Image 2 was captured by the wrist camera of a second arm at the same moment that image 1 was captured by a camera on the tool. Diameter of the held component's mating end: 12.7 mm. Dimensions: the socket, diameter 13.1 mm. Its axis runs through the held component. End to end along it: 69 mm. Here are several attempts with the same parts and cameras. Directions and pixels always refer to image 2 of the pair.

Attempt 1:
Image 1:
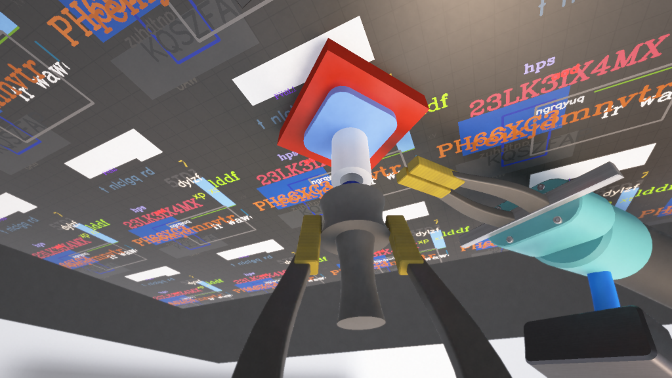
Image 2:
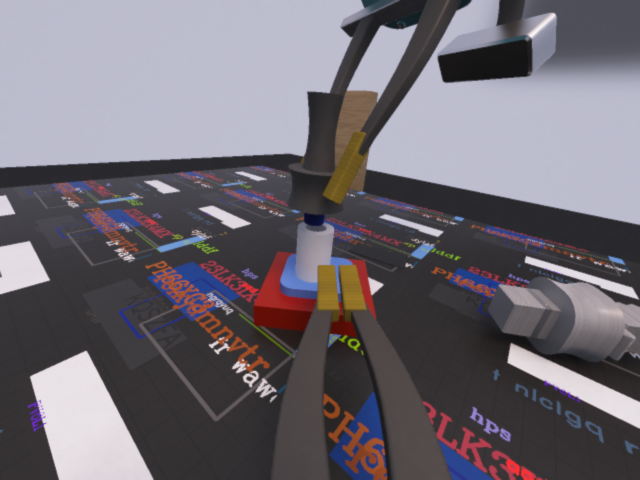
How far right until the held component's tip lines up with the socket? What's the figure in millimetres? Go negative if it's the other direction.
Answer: 1.6
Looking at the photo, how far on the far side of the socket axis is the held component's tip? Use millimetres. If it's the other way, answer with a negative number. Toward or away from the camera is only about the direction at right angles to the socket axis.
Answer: -0.5
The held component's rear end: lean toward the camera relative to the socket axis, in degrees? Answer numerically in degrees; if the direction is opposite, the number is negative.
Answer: 1
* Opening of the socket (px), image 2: (316, 227)

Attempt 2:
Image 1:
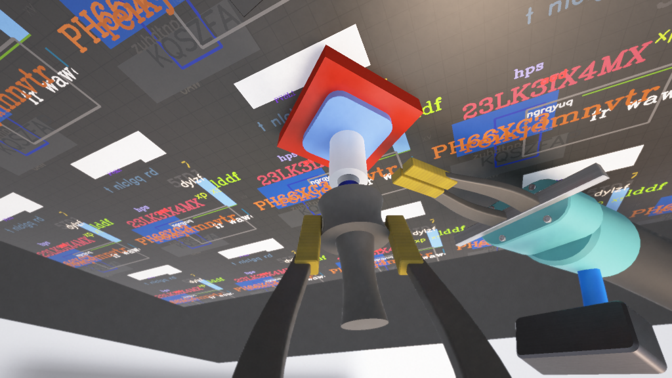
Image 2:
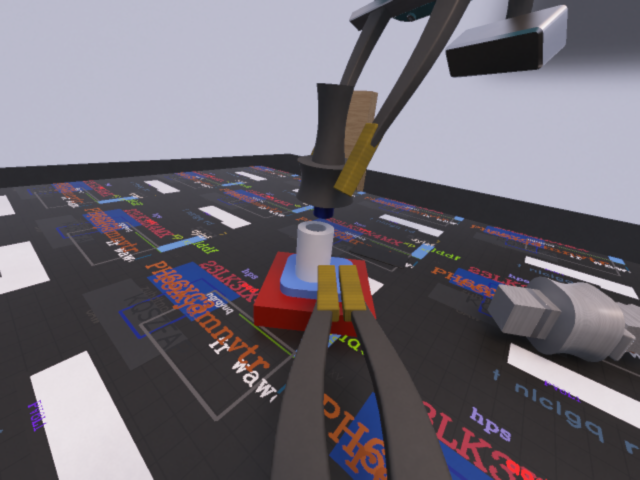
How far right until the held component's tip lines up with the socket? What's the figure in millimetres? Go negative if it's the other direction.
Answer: -3.7
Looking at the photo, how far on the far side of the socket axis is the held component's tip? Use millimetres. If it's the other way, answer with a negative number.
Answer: 2.3
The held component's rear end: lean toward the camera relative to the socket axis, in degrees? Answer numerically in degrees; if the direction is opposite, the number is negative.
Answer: 4
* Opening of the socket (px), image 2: (316, 227)

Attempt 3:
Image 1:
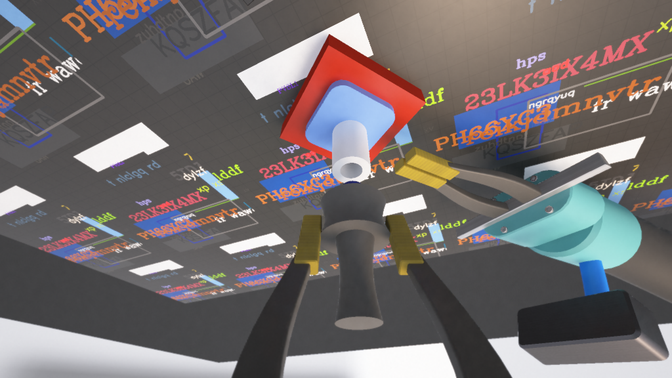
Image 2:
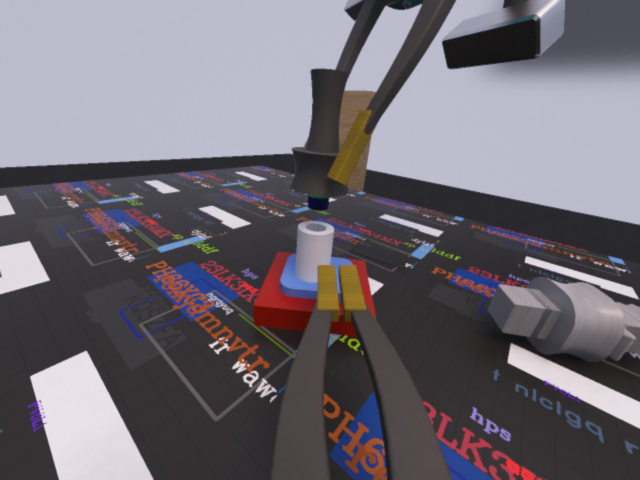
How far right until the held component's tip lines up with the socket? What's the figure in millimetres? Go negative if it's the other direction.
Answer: 0.0
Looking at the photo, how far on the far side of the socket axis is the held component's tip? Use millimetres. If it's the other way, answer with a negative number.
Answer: 0.0
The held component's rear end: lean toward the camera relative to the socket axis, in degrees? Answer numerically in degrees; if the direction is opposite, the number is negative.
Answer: 0
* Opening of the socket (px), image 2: (316, 227)
